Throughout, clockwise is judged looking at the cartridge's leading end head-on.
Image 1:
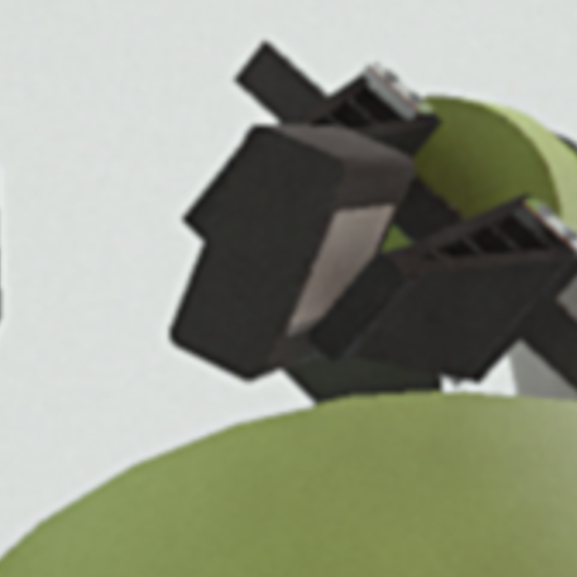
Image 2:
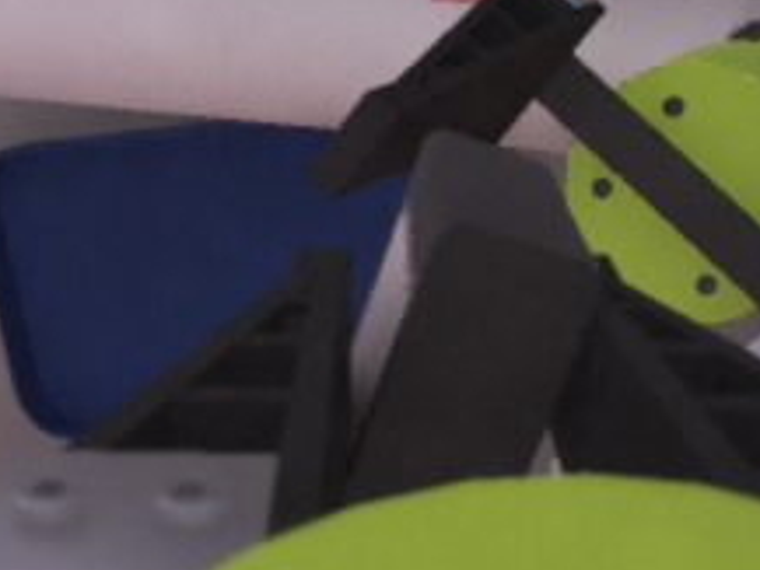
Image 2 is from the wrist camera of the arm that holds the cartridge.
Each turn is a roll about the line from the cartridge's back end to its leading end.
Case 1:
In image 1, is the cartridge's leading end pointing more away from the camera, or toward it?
toward

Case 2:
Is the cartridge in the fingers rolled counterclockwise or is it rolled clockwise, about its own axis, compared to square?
counterclockwise
